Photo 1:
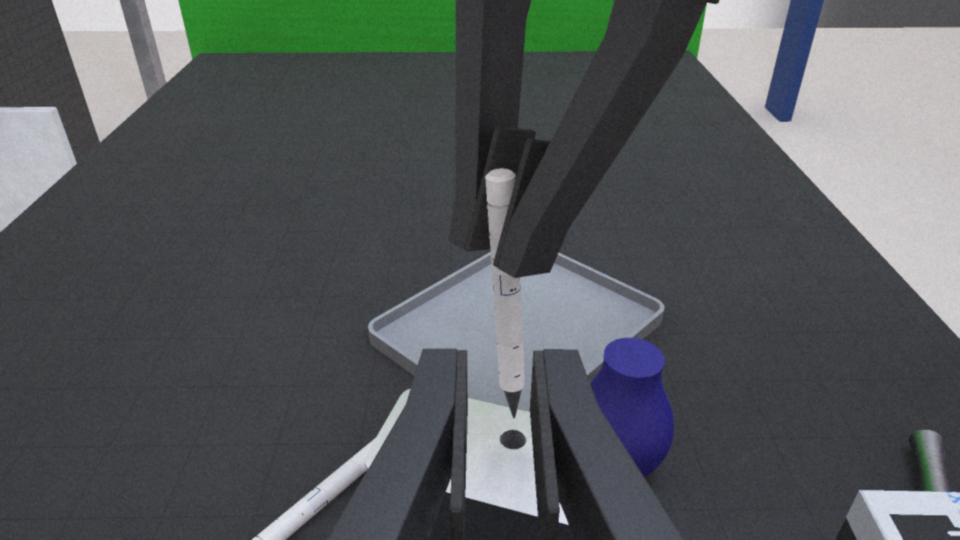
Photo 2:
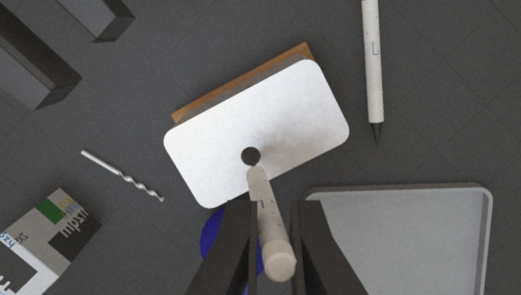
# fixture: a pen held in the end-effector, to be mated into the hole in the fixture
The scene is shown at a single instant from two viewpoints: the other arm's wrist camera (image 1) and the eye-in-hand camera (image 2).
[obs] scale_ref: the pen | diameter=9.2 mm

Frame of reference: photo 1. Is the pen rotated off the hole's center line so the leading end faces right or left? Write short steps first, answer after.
Leading end at (514, 417)
50 mm back along its center line: (507, 307)
If it were straight, that would be at (518, 313)
The difference has a component of 10.7 px left
At about 2.95 px/mm, that's 10.7 / 2.95 = 3.6 mm
Its tail end leans asin(3.6 / 50) = 4° that way, so its leading end points right
Answer: right
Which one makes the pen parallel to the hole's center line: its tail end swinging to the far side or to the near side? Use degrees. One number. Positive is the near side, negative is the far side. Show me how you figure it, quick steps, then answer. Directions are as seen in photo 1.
If it were straight, the pen would be seen about 44° from end-on
It's seen about 48° from end-on
Its tail end leans 48 - 44 = 4° to the far side, so its leading end points to the near side
Answer: 4
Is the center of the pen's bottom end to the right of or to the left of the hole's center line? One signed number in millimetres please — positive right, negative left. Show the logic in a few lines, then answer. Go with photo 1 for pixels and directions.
Leading end at (514, 417), hole at (513, 438)
Gap along the axis ≈ 9.1 mm
Pushed straight in, it lands at (513, 434)
Its miss has a component of 0.2 px right
Scale that way ≈ 2.6 px/mm
Offset = 0.2 / 2.6 = 0.1 mm
Answer: 0.1
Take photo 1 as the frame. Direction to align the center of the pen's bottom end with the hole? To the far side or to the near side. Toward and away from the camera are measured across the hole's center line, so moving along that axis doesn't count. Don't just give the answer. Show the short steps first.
Photo 1: leading end at (514, 417), hole at (513, 438)
Photo 2: leading end at (253, 164), hole at (250, 156)
Let g be the gap along the axis, d the offset away from photo 1's camera, and s the offset to the right in photo 1
s ≈ 0.1 mm
In photo 1 it looks 7.7 mm out along the axis: 0.67 g + 0.74 d = 7.7
In photo 2 it looks 1.5 mm across the axis (right is positive): 0.73 d - 0.68 s = 1.5
Solving: g = 9.1 mm, d = 2.1 mm
Answer: near side
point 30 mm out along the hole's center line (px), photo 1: (515, 381)
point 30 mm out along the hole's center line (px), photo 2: (249, 174)
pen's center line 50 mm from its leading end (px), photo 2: (263, 202)
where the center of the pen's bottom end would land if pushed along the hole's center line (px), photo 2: (253, 159)
